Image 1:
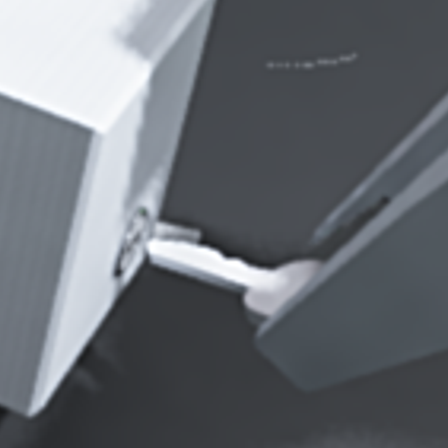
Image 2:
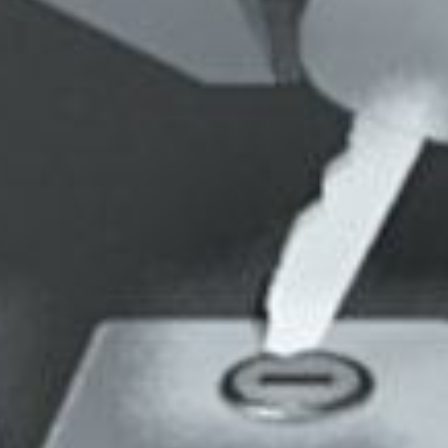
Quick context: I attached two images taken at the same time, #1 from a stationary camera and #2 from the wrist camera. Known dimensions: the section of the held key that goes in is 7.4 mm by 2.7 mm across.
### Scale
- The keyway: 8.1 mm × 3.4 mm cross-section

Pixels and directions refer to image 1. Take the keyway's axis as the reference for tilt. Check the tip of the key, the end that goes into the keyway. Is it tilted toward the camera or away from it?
Away from it
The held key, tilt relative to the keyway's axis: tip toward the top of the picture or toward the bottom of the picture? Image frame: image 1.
Down
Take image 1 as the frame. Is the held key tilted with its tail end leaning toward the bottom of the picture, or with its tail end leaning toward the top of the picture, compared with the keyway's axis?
Up
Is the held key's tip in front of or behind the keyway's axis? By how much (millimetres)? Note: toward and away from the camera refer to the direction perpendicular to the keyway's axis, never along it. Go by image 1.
Behind, 2.0 mm
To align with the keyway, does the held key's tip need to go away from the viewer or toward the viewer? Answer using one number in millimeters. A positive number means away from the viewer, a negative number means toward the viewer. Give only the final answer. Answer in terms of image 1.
-2.0
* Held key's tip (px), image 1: [152, 246]
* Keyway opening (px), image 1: [132, 243]
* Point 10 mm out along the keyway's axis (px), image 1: [173, 259]
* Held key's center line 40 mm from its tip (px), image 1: [288, 292]
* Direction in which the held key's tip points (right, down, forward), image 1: [-0.59, -0.25, 0.77]
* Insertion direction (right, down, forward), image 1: [-0.87, -0.38, 0.32]
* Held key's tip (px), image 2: [276, 343]
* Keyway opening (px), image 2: [296, 379]
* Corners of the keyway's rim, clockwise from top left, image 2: [261, 372], [334, 373], [332, 386], [258, 385]
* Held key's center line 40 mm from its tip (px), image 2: [415, 64]
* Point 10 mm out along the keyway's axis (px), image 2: [295, 292]
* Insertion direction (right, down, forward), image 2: [0.01, 0.95, 0.30]
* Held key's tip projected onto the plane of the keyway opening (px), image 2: [277, 377]
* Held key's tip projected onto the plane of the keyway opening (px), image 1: [135, 239]
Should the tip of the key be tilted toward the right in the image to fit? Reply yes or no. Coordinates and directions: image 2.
yes
